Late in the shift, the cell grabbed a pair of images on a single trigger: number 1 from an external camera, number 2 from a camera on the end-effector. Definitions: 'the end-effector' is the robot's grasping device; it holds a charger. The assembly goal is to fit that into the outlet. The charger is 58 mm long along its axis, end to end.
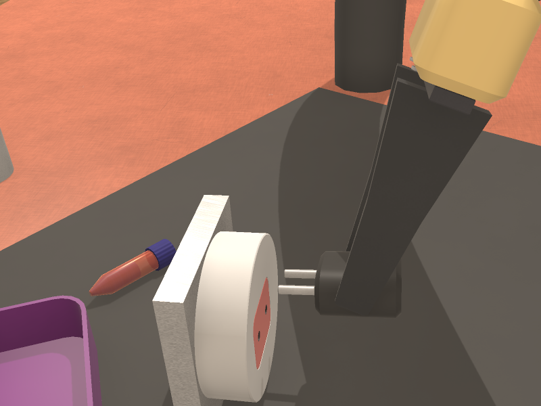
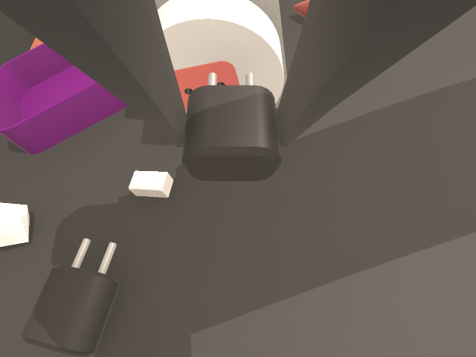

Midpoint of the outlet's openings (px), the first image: [262, 322]
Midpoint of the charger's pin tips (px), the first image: [281, 281]
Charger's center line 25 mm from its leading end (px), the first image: [331, 282]
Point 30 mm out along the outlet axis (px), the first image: [324, 326]
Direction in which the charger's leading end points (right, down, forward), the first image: [-0.98, -0.01, 0.19]
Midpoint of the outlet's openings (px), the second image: [204, 88]
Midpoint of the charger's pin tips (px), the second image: [231, 75]
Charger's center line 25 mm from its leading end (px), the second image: [231, 110]
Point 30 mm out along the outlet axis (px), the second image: [202, 129]
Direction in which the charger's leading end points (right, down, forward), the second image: [0.00, -0.85, 0.53]
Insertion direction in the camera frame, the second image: [0.00, -0.86, 0.51]
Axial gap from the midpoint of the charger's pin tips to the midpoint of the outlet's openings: 7 mm
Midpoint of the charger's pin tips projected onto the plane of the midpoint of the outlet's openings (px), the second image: [231, 66]
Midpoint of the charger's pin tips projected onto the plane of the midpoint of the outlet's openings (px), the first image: [267, 280]
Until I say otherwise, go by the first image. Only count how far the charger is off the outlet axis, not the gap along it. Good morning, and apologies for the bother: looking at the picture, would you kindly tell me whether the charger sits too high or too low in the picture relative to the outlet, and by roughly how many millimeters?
Too high, by 21 mm
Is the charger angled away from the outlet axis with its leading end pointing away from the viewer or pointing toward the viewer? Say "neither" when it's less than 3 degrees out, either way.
neither
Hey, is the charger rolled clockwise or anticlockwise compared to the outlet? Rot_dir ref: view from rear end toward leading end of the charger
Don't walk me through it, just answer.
Clockwise
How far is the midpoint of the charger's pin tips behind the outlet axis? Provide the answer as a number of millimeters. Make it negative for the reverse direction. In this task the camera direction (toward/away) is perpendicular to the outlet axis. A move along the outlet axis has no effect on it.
6
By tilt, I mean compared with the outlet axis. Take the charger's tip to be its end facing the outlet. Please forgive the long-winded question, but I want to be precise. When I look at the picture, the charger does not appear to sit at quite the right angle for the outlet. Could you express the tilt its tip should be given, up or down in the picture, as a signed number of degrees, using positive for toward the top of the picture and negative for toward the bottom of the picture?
+2°
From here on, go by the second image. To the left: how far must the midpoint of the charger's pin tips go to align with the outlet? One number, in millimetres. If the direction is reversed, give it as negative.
14
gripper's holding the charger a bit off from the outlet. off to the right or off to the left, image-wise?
to the right
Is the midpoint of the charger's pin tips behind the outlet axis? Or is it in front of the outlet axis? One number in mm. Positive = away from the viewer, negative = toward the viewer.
-16
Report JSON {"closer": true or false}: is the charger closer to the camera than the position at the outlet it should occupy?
{"closer": true}
